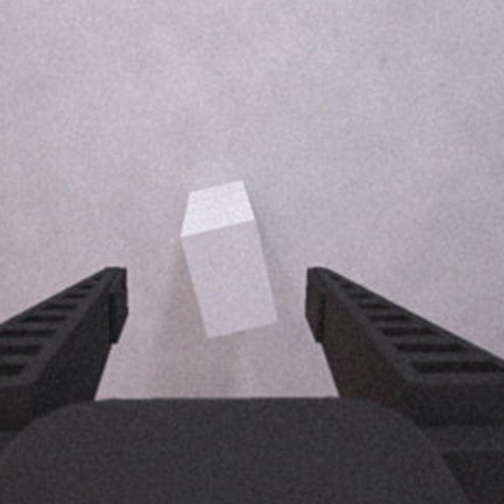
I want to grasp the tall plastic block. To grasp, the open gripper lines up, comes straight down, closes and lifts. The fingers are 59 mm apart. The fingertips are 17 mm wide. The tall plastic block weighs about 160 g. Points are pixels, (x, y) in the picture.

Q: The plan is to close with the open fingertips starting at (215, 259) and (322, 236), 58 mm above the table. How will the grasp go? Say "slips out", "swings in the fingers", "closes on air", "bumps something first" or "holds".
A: bumps something first
